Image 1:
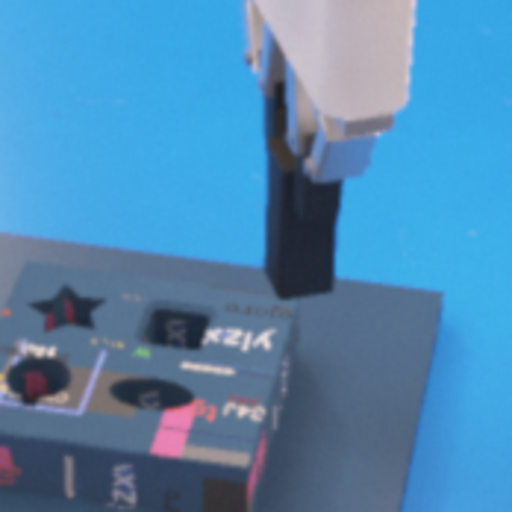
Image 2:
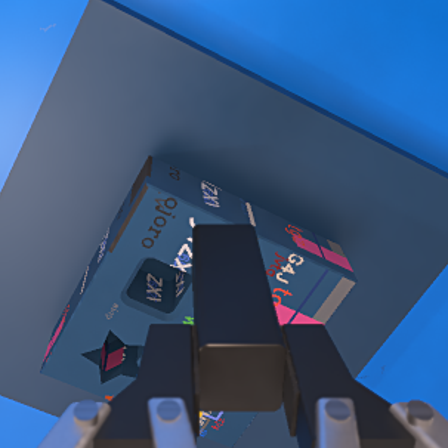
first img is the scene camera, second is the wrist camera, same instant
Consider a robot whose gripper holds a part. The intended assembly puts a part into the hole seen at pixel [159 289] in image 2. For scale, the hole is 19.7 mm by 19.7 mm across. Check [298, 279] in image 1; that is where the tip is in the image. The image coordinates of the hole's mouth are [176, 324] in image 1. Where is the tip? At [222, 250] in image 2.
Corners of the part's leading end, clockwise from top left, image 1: [261, 266], [317, 257], [335, 292], [279, 301]
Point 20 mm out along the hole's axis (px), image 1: [176, 275]
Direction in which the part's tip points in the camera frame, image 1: [-0.04, 0.78, 0.63]
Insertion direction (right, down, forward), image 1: [-0.04, 0.78, 0.63]
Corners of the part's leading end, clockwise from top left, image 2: [192, 223], [255, 223], [252, 276], [191, 276]
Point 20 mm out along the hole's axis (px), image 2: [157, 328]
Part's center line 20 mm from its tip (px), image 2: [229, 294]
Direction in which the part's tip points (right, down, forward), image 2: [0.00, -0.33, 0.94]
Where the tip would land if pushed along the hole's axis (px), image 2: [216, 206]
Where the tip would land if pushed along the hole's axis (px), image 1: [295, 345]
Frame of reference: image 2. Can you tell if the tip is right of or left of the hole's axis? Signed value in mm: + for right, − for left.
+21.3
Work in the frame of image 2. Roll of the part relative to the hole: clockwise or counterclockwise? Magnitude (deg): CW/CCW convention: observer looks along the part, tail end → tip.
Counterclockwise, 27.5°
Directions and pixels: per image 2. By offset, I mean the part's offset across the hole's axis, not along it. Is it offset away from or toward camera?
Toward
